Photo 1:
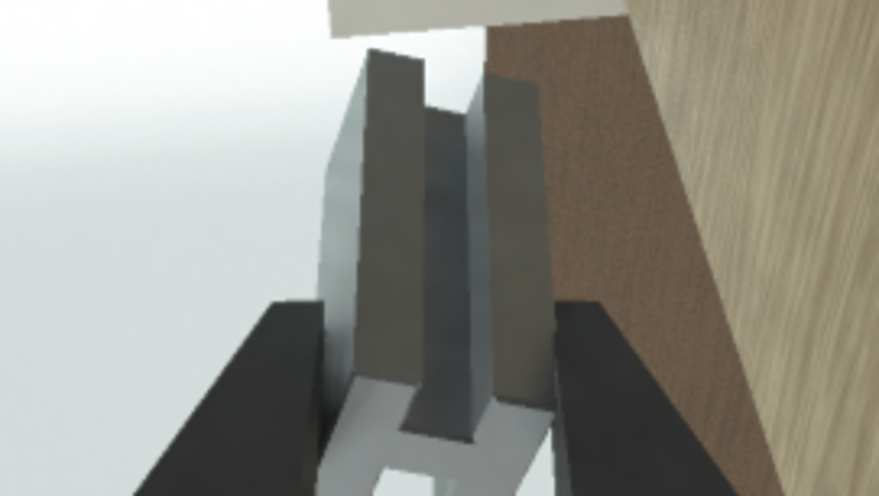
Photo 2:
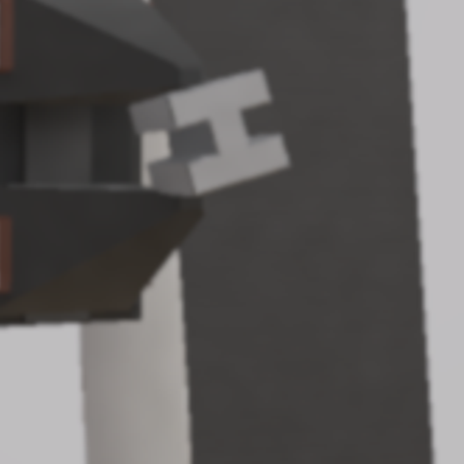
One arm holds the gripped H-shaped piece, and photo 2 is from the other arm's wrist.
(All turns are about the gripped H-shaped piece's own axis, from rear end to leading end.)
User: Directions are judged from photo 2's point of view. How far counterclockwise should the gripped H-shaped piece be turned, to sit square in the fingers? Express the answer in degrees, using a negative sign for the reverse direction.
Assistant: -16
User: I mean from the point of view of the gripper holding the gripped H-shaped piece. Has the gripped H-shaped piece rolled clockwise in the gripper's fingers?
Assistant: Yes
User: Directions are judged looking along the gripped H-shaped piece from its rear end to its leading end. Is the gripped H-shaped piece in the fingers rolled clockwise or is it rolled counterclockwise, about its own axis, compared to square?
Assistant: Clockwise
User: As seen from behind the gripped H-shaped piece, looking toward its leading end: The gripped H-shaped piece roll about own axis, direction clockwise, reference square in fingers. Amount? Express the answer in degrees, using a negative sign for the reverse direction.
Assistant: 16
